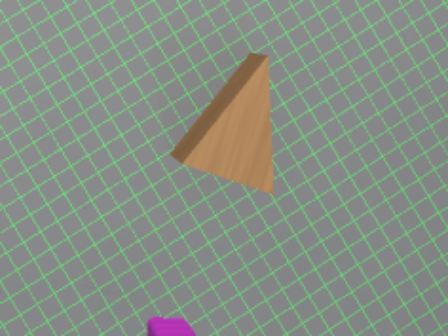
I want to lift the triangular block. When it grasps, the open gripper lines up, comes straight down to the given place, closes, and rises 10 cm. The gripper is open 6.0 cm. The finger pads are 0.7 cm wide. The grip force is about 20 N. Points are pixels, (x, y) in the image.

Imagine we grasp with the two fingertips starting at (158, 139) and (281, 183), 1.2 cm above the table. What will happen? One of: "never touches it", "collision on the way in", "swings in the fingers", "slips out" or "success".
success
